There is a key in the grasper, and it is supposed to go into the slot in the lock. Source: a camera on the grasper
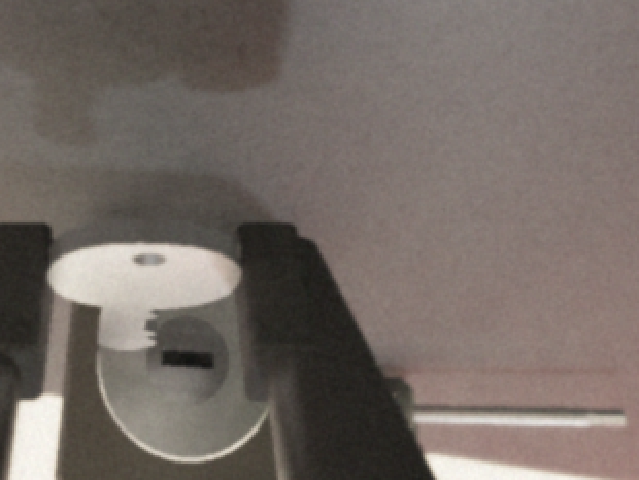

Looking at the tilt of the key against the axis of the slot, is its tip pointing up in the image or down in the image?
down
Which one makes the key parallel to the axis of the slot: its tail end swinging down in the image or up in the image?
down
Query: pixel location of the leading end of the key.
(125, 343)
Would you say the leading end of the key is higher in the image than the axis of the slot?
no
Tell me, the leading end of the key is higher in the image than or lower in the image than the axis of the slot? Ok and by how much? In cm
0.13 cm lower
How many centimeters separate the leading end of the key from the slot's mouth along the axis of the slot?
Can't tell exactly when looking along the axis: probably 1.90 to 3.60 cm. A look from the side would help.
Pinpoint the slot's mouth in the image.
(187, 359)
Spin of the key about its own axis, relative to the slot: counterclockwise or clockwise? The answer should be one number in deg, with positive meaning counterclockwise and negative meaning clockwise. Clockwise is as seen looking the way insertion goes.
3
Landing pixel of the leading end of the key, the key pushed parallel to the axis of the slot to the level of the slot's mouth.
(129, 367)
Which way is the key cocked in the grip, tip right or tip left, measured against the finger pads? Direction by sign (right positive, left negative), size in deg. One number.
-5
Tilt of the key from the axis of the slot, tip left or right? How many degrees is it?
6 deg left
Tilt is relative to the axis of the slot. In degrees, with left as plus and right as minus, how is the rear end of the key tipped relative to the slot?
-6°
